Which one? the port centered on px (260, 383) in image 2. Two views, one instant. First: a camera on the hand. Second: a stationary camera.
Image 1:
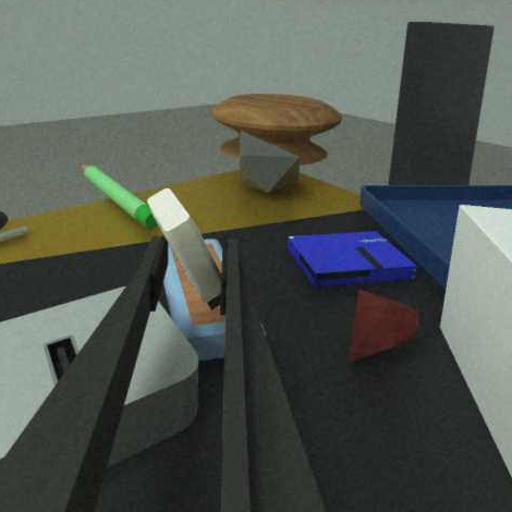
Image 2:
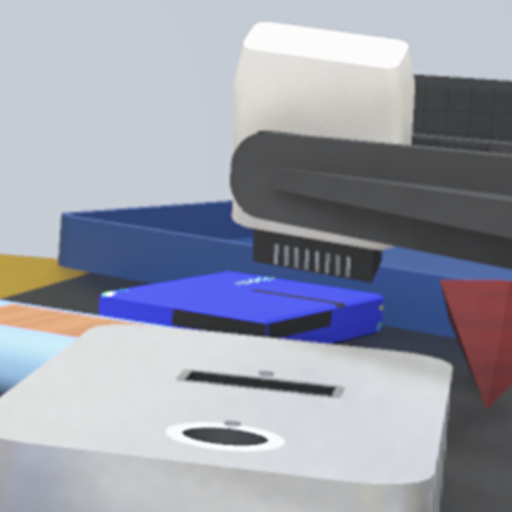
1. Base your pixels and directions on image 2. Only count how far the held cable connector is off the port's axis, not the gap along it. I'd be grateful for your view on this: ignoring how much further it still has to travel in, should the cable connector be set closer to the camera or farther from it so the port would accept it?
closer

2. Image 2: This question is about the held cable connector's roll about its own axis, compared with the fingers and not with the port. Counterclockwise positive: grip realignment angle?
-28°

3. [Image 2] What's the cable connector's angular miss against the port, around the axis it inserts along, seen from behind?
8 degrees clockwise

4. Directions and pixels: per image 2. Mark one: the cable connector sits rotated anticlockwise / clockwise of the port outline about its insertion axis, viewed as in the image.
clockwise

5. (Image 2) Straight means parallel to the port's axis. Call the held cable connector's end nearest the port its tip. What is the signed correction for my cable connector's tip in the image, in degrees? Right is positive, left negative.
-2°

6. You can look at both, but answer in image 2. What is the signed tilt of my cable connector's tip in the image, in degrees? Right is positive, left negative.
2°

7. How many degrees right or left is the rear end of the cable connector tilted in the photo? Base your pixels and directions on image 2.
2° left.

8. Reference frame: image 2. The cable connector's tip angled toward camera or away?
away

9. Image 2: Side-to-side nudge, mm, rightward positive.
-6.5 mm

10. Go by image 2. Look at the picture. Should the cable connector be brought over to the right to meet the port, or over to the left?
left
